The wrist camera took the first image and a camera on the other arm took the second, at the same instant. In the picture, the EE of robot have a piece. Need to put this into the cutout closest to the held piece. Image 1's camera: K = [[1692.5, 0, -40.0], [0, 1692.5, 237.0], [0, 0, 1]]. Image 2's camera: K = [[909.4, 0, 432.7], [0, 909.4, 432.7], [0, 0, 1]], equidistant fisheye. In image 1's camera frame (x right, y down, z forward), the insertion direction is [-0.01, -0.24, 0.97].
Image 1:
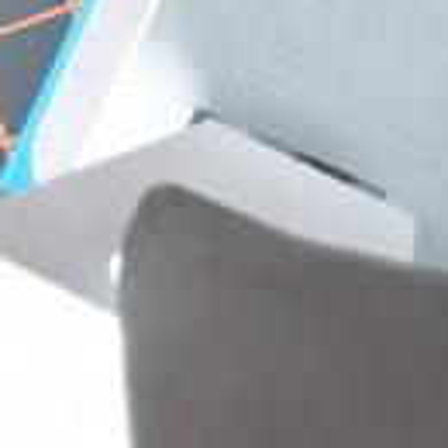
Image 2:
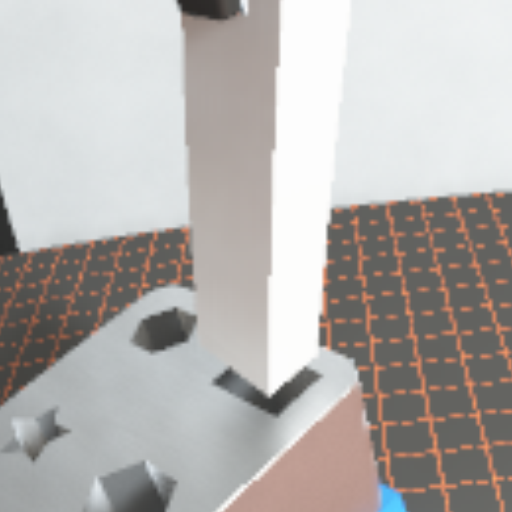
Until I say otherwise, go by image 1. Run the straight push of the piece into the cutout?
Not yet. Tilt the piece's tail end 16 degrees to the right and 7 degrees toward the bottom of the picture, pivoting on its tip. Then push it straight in.
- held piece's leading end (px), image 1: [276, 239]
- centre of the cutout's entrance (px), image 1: [258, 218]
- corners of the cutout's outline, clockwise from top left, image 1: [197, 106], [388, 191], [318, 326], [130, 244]
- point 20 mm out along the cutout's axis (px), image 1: [292, 260]
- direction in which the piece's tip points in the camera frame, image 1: [0.26, -0.11, 0.96]
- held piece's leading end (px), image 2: [257, 349]
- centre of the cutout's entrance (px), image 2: [265, 378]
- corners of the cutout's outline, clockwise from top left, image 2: [210, 383], [256, 344], [323, 374], [276, 416]
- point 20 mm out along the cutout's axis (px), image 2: [249, 320]
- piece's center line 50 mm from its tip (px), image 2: [258, 204]
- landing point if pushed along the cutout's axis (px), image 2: [265, 378]
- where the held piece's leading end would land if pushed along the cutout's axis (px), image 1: [259, 218]

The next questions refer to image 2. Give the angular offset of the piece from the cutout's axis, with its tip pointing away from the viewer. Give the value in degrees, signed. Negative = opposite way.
+14

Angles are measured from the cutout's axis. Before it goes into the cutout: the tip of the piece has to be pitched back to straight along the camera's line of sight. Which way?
Toward the lens
